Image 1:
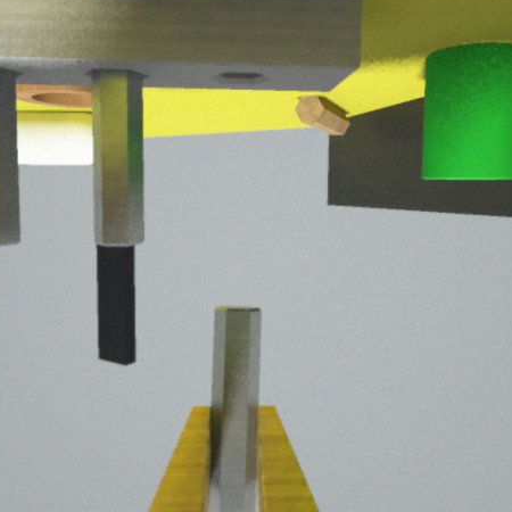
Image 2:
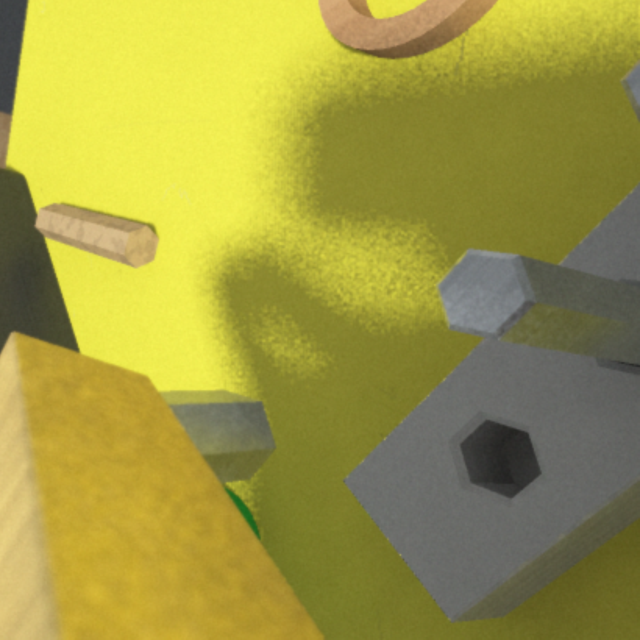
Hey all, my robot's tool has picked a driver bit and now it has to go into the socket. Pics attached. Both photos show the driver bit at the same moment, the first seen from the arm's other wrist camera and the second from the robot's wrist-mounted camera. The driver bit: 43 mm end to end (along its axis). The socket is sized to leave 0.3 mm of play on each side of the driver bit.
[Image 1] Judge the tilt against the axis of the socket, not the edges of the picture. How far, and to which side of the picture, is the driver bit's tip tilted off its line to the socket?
2° to the right
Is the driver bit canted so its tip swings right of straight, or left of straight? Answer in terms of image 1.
Right
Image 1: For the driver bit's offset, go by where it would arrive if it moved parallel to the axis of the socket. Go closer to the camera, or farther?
Closer.
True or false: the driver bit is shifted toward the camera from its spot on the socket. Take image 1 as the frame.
False
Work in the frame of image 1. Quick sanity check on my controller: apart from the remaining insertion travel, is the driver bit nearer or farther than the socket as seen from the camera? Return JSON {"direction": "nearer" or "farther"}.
{"direction": "farther"}
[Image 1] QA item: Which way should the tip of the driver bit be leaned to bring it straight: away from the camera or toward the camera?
The tip should be leaned 8° toward the camera.
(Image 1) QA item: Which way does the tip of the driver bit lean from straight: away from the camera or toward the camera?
The tip leans 8° away from the camera.
